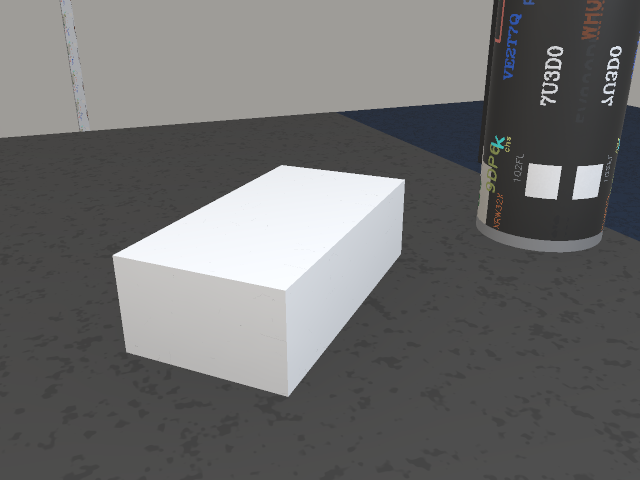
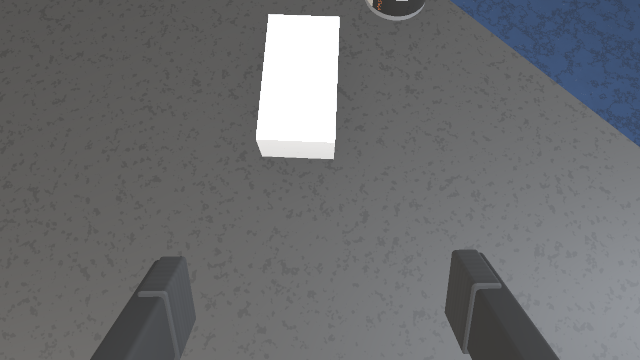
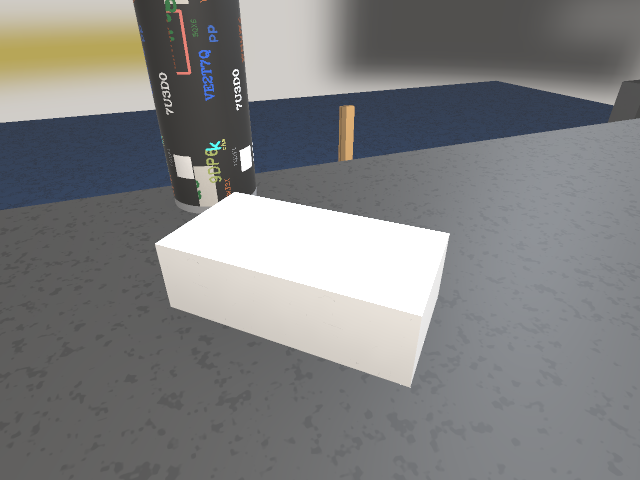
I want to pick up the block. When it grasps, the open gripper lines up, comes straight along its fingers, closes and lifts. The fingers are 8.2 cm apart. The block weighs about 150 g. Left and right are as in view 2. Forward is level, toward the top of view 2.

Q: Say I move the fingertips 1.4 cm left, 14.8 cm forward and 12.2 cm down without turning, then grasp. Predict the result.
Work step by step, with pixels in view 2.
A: Open fingertips: (243, 86) and (356, 83)
Their height above the table: 2.2 cm
Way in: clear.
The fingers overlap it by 2.1 cm from their tips.
Width at the pads: 5.4 cm
Once gripped, the pads press on it head-on.
Weight: about 150 g
Center of mass: (301, 86)
The pads can hold that.
Answer: It's held firmly, and lifts cleanly.

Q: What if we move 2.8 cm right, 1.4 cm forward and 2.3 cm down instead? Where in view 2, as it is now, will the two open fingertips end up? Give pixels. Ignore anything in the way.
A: (285, 253) and (497, 248)

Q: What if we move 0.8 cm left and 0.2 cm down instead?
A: (168, 289) and (420, 283)

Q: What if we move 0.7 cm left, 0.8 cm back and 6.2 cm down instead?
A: (216, 313) and (393, 309)

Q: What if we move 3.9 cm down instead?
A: (220, 293) and (419, 288)

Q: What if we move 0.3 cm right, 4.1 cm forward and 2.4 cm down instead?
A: (226, 187) and (426, 183)

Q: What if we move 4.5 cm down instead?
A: (224, 293) and (415, 289)
